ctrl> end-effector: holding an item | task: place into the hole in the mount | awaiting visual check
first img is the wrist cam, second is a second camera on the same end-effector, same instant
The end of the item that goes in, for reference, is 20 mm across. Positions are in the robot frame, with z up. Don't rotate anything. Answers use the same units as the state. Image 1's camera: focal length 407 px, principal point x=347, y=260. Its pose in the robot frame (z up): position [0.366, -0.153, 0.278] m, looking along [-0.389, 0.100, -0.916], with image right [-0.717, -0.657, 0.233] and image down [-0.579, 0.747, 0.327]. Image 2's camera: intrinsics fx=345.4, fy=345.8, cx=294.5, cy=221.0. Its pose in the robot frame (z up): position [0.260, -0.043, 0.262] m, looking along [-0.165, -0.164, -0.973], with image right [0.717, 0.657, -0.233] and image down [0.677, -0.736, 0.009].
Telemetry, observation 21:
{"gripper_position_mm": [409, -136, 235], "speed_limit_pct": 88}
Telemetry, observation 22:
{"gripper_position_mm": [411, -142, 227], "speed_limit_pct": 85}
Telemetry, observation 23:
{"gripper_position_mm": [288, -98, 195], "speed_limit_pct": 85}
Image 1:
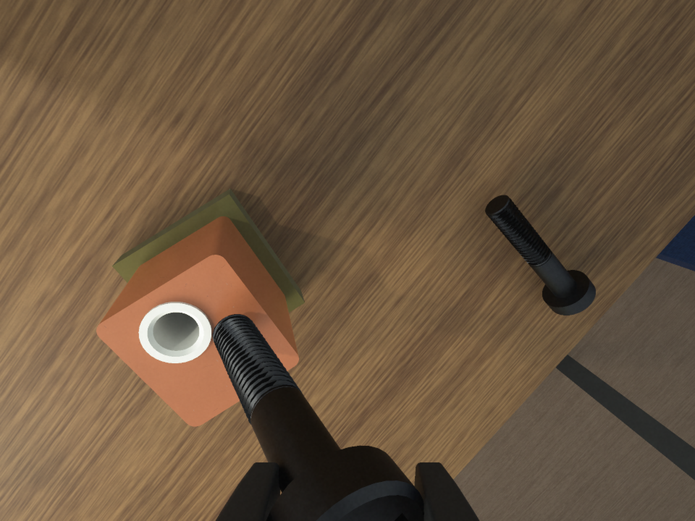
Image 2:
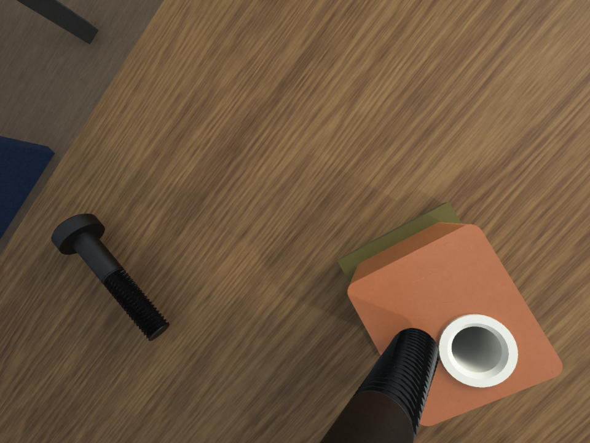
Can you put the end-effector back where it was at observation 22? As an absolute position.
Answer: [411, -142, 227]

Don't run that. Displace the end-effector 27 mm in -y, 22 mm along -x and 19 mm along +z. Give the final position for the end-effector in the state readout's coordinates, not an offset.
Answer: [266, -125, 214]

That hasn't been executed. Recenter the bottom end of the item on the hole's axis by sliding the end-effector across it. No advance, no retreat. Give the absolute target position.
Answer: [307, -81, 195]
